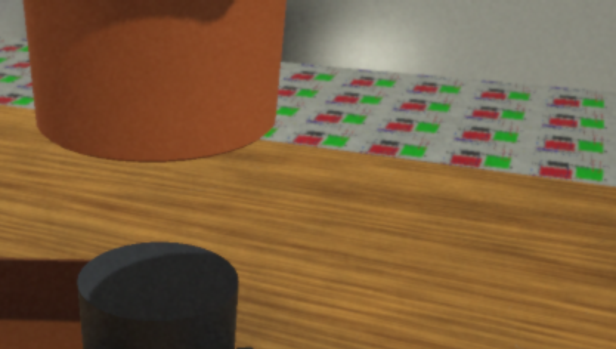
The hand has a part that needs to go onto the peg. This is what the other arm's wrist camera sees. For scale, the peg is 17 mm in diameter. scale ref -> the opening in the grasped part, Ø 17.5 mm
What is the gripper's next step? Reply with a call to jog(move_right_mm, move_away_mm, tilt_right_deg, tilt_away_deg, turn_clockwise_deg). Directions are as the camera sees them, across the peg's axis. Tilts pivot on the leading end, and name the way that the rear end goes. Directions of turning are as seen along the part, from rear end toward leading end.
jog(0.1, 0.1, 0, 2, 0)
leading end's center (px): (155, 117)
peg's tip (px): (157, 277)
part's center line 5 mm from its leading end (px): (154, 60)
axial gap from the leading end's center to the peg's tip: 17 mm
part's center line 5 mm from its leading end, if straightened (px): (154, 60)
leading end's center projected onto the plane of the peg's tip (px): (157, 278)
